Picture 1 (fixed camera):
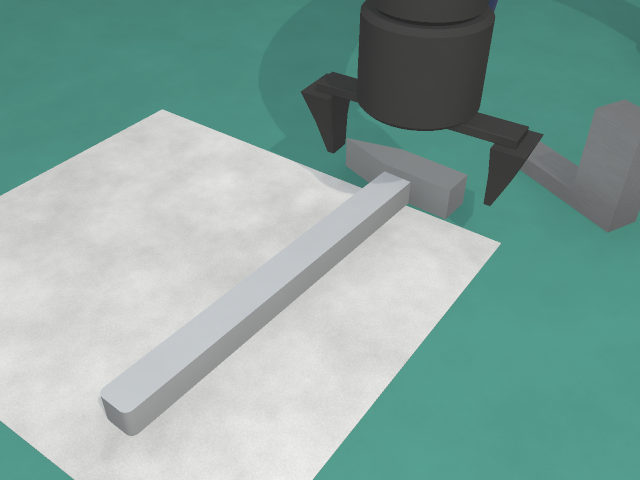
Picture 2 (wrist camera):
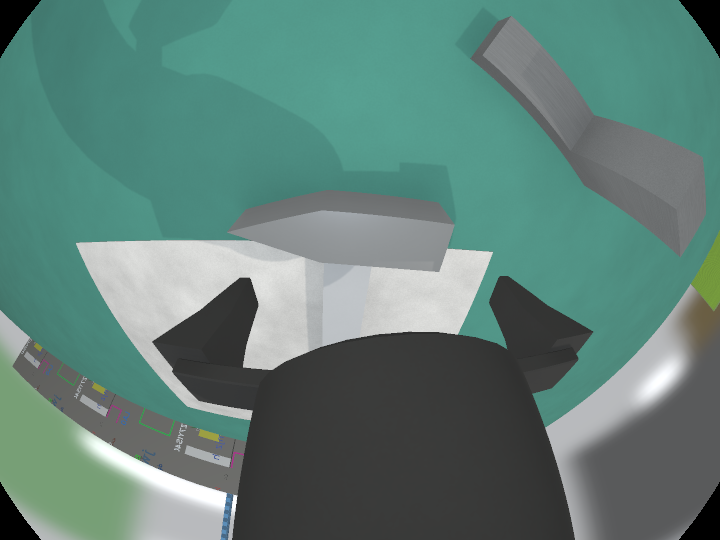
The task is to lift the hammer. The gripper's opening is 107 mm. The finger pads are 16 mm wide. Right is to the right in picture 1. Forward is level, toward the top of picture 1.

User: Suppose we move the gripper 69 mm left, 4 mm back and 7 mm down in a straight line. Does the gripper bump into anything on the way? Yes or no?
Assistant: No
